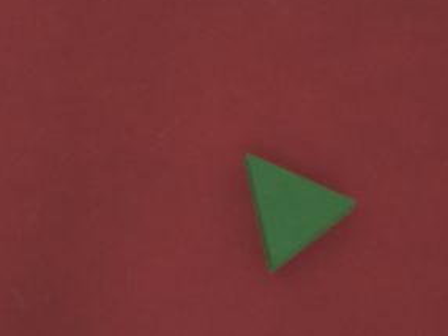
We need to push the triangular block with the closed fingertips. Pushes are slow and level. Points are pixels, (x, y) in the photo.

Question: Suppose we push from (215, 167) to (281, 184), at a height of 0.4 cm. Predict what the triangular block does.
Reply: It slides, and turns clockwise by about 40° (seen from above).
